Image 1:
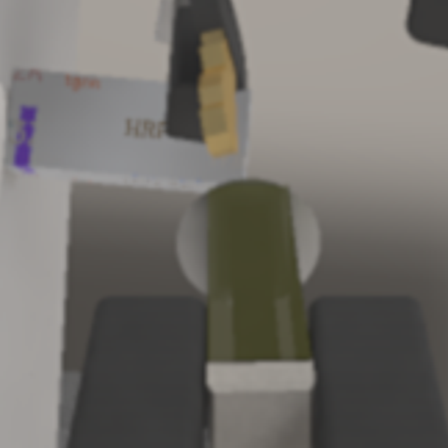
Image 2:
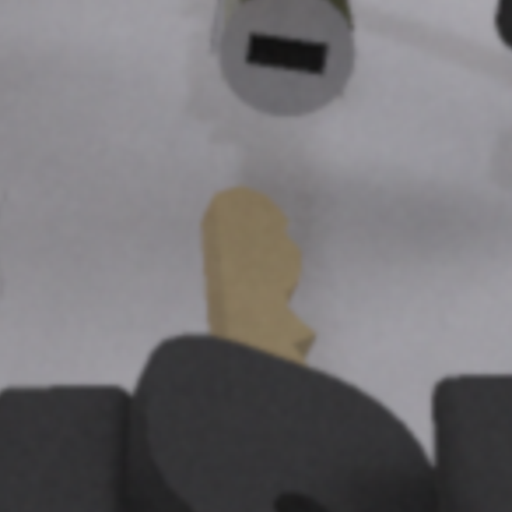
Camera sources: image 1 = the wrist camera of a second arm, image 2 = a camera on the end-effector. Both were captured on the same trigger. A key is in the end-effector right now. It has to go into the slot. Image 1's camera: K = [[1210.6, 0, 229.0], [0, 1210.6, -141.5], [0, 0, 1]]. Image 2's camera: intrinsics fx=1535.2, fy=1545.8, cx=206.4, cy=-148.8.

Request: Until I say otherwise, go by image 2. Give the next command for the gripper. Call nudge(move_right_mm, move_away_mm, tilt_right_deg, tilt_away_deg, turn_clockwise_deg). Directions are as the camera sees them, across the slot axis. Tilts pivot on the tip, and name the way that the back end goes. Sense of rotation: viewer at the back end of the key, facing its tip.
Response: nudge(3.9, -1.8, -4, -1, -14)

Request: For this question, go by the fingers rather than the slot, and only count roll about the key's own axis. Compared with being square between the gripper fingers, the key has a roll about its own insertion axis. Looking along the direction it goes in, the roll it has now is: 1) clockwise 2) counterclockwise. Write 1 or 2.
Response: 1

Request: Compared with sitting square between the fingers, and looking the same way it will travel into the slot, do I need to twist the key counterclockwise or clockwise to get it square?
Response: counterclockwise
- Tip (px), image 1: [218, 143]
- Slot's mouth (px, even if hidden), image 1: [248, 243]
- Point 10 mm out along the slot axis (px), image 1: [244, 188]
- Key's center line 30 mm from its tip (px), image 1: [216, 28]
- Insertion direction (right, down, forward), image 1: [0.02, 0.24, -0.97]
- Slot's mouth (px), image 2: [287, 53]
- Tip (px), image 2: [247, 204]
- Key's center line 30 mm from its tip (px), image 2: [279, 441]
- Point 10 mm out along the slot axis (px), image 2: [289, 96]
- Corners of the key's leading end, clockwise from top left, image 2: [241, 185], [266, 194], [252, 223], [227, 214]
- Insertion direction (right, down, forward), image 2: [0.03, -0.26, 0.97]
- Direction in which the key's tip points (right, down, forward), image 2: [-0.04, -0.26, 0.96]
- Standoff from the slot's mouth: 26.8 mm
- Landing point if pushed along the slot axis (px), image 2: [247, 72]
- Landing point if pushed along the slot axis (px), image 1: [221, 277]

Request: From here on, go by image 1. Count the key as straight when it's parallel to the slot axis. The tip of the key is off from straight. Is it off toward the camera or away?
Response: away

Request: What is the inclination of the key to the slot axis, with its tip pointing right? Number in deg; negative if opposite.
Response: -0.3

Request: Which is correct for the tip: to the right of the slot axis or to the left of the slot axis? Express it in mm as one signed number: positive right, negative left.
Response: -2.6
